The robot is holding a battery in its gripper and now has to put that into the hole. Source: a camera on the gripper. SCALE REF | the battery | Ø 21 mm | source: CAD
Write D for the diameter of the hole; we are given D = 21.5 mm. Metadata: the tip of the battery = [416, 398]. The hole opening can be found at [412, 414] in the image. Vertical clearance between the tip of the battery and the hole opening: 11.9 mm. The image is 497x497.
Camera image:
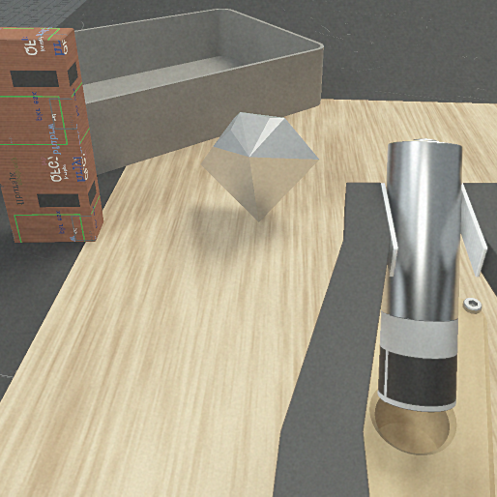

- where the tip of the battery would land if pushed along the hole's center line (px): [410, 427]

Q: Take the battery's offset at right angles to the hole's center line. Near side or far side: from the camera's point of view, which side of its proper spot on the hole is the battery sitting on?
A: Near side

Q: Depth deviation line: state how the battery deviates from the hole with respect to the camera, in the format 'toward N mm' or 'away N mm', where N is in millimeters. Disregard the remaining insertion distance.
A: toward 4.3 mm
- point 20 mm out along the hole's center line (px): [422, 366]
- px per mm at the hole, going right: 3.6
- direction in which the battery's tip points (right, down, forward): [-0.06, 0.99, -0.11]

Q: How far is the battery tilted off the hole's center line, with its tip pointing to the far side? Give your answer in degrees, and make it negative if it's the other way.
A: -33

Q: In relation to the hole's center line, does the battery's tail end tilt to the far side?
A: yes
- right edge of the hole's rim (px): [450, 426]
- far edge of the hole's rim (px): [418, 385]

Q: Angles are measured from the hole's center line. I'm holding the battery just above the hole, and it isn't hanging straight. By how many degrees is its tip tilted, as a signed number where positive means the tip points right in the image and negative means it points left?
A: 9°

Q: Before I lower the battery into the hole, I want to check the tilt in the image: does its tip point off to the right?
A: Yes
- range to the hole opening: 18.2 cm
